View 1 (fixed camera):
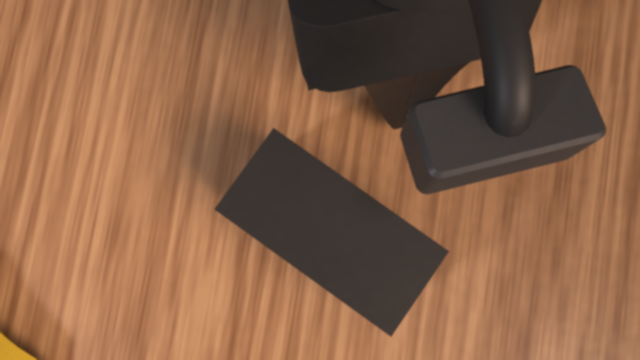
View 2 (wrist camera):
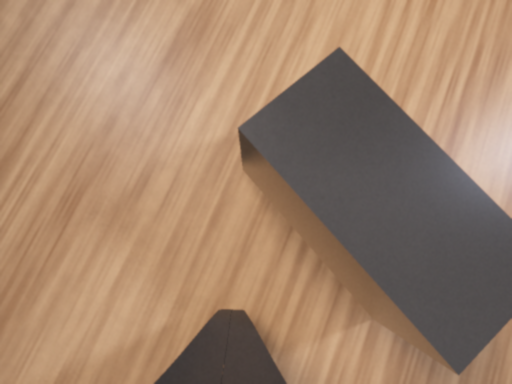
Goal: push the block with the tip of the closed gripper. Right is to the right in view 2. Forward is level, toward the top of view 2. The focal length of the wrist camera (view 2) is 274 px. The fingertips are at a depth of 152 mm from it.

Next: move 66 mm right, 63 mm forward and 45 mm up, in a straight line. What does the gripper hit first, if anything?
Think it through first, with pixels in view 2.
Path of the gripper's tip: [231, 312] to [378, 186]
Height above the table: 13 mm to 58 mm
After 57 mm, a finger hits the block at [370, 275].
Answer: The block

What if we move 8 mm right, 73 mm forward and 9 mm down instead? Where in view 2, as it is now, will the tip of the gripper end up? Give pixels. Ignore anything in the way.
[247, 185]

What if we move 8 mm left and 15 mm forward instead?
[217, 283]
